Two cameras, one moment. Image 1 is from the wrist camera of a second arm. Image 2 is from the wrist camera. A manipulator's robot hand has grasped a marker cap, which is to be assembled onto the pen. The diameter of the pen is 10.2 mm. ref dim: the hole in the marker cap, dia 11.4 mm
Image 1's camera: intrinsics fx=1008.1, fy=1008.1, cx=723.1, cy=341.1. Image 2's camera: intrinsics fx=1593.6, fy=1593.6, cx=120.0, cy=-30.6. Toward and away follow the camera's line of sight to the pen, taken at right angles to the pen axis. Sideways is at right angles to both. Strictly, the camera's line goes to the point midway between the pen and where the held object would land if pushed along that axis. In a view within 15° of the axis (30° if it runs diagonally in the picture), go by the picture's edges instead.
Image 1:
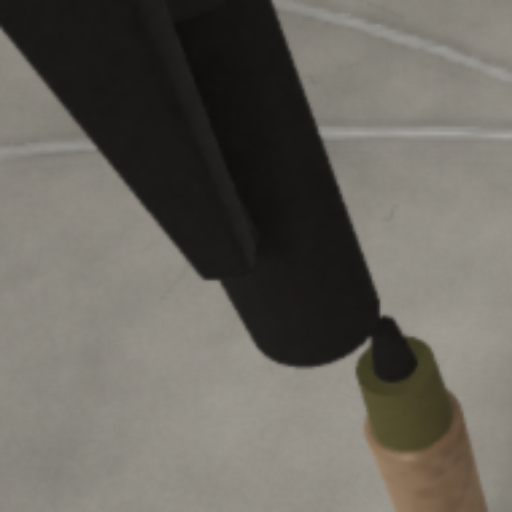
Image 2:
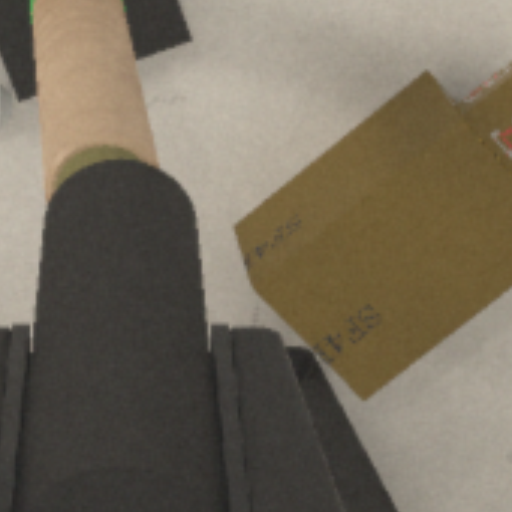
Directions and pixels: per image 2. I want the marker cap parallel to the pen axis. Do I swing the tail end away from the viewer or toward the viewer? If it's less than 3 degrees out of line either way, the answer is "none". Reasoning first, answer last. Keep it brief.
If it were straight, the marker cap would be seen about 28° from end-on
It's seen about 28° from end-on
Its tail end leans 28 - 28 = 0°
Final answer: none
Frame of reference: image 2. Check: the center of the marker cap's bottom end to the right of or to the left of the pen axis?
right
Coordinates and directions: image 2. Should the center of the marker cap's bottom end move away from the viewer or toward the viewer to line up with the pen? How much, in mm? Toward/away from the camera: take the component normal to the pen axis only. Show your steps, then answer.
Image 2: leading end at [120, 227], pen at [117, 279]
Image 1: leading end at [316, 316], pen at [382, 326]
Let g be the gap along the axis, d the offset away from image 2's camera, and s the offset to the right in image 2
s ≈ 1.0 mm
In image 2 it looks -4.4 mm out along the axis: 0.5 g + 0.87 d - 0.01 s = -4.4
In image 1 it looks 3.0 mm out along the axis: 0.67 g - 0.09 d + 0.74 s = 3.0
Solving: g = 2.5 mm, d = -6.5 mm
Final answer: away, 6.5 mm
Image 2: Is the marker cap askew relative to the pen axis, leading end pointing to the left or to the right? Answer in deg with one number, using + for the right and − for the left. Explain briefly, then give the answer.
Leading end at [120, 227]
30 mm back along its center line: [120, 424]
If it were straight, that would be at [152, 424]
The difference has a component of 31.5 px to the left
At about 13.97 px/mm, that's 31.5 / 13.97 = 2.3 mm
Its tail end leans asin(2.3 / 30) = 4° that way, so its leading end points to the right
Final answer: 4
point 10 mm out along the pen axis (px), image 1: [362, 265]
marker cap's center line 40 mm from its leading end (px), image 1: [179, 17]
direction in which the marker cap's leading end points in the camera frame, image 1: [-0.06, 0.57, 0.82]
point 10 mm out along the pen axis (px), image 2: [126, 337]
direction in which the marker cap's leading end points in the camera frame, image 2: [0.00, -0.32, 0.95]
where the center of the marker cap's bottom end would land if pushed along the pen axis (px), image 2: [118, 214]
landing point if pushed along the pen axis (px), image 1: [322, 331]
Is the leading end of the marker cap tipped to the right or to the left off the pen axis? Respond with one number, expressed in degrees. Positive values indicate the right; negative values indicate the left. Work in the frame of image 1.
1
